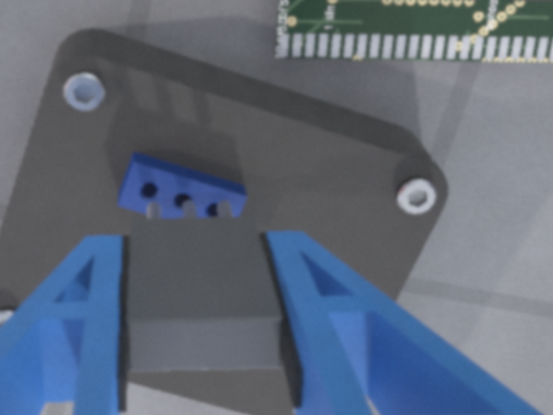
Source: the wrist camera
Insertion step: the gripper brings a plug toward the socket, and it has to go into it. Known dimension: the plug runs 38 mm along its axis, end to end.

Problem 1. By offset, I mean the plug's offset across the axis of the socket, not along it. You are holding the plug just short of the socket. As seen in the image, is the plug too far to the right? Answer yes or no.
Yes
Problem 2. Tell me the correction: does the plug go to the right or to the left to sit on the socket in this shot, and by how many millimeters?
To the left, 1 millimeter
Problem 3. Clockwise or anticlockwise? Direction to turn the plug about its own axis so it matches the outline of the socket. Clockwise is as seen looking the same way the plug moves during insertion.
clockwise
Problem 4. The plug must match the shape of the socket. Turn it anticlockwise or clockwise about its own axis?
clockwise
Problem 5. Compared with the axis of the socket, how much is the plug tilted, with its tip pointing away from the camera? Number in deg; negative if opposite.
5
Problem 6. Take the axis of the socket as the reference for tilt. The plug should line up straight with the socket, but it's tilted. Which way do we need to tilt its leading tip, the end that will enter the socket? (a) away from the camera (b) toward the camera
b
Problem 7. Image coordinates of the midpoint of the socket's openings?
[182, 201]
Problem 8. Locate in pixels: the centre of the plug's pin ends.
[189, 207]
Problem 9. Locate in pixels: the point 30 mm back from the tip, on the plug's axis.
[200, 306]
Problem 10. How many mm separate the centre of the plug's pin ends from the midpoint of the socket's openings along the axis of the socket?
1 mm
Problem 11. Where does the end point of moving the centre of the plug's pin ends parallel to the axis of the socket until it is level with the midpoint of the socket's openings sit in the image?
[188, 202]
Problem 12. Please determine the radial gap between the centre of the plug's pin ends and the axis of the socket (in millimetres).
1 mm
